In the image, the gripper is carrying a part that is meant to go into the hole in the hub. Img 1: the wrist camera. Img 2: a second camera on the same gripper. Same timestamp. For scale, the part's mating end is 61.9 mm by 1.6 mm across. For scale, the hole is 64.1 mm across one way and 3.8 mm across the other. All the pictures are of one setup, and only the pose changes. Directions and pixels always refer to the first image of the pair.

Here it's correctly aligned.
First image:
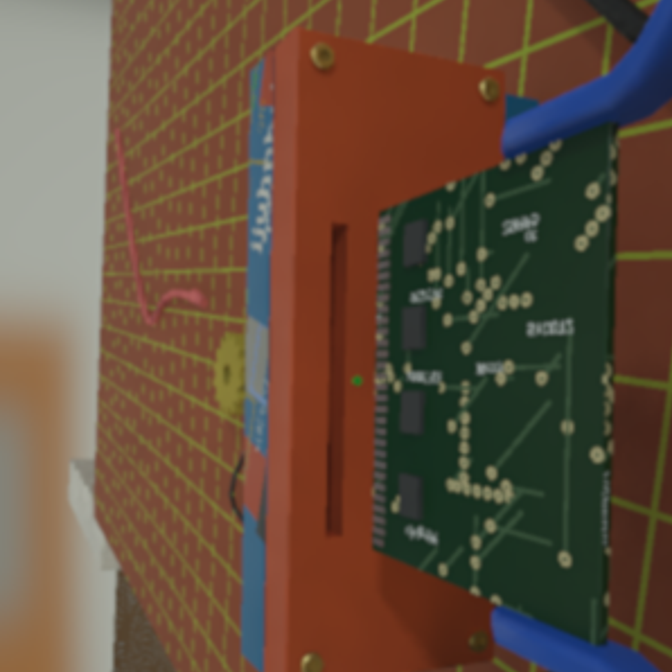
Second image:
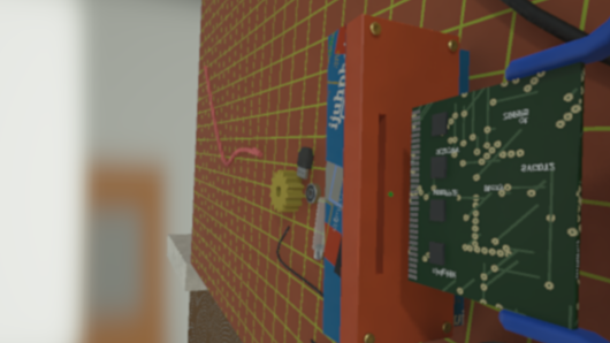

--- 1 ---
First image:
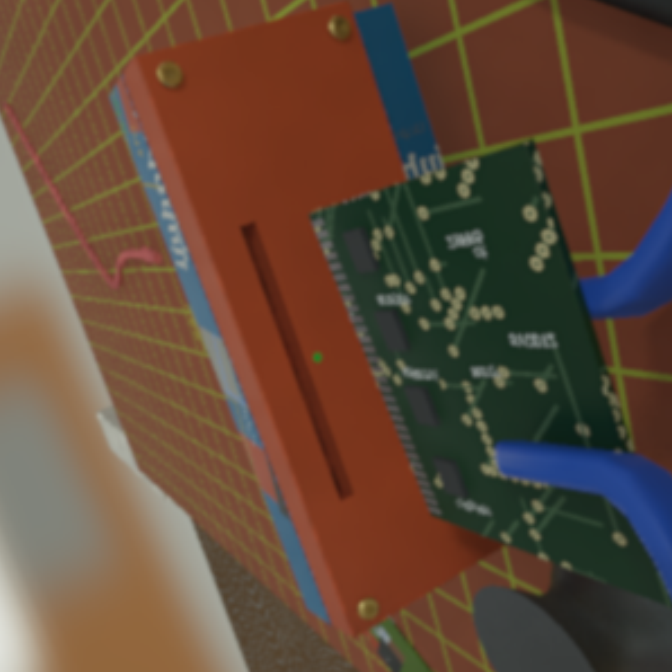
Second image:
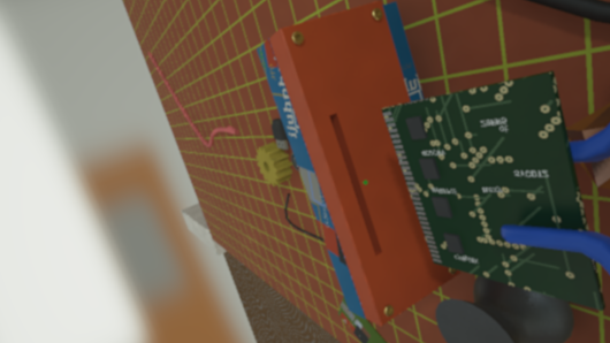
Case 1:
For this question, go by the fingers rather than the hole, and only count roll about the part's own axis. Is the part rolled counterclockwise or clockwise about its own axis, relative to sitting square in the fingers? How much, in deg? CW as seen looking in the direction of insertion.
counterclockwise, 28.3°

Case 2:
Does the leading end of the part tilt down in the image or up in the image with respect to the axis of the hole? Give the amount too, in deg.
up, 2.6°

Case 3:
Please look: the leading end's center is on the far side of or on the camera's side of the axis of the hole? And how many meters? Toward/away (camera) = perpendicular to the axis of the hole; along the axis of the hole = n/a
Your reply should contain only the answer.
far side, 0.0026 m

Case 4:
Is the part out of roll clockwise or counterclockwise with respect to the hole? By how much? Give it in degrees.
counterclockwise, 4.8°

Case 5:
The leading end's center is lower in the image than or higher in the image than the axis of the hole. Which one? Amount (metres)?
lower, 0.0011 m

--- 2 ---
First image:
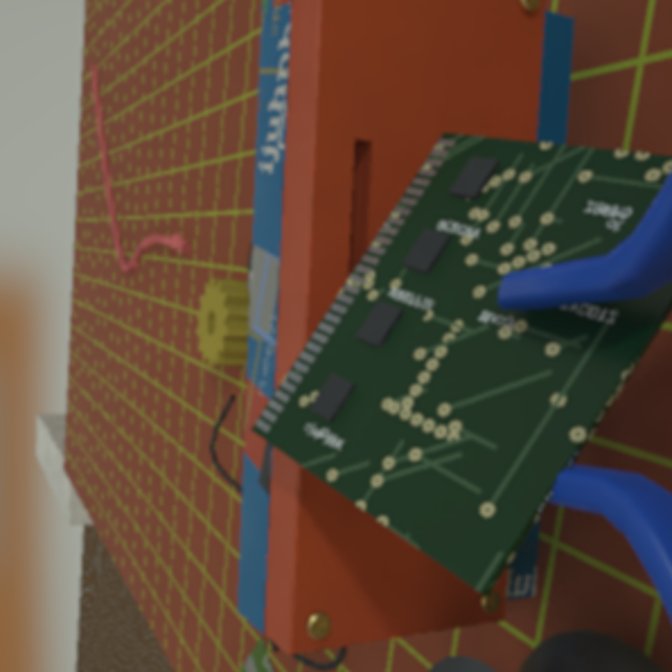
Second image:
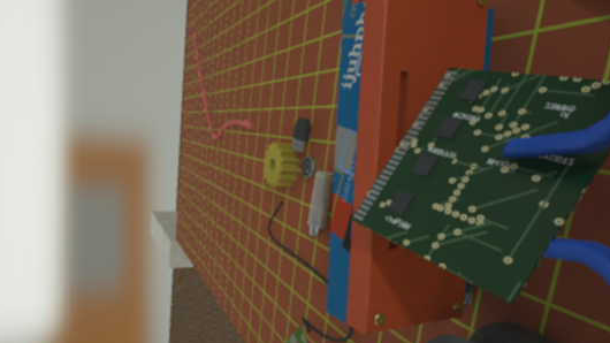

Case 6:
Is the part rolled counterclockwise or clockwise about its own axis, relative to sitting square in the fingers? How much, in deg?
clockwise, 26.0°

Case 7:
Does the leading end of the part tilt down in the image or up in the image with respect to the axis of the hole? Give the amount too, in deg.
up, 17.3°

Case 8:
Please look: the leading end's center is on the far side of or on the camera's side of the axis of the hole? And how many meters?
camera's side, 0.0040 m

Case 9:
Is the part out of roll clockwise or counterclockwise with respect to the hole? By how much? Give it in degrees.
clockwise, 28.5°

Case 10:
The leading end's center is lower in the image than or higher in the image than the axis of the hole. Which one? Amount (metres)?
higher, 0.0061 m
